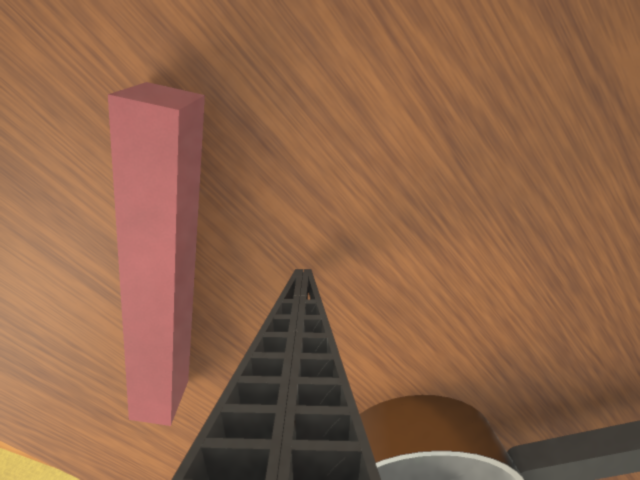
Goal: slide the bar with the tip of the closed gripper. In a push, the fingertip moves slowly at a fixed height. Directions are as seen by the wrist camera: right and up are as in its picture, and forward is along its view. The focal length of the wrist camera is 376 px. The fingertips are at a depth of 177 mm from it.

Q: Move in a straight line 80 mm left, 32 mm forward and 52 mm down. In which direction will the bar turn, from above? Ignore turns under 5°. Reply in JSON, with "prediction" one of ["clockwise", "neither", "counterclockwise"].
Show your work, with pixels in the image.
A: The push goes from [303, 275] to [162, 363].
In the image, it goes mostly left.
The center of mass is at [160, 283]. Projected to the push's height, it's at [167, 273].
The push's line passes below the center of mass.
Pushing left, below the center of mass, turns it clockwise.
Answer: {"prediction": "clockwise"}

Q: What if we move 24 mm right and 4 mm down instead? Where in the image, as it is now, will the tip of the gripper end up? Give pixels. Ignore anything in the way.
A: [353, 284]
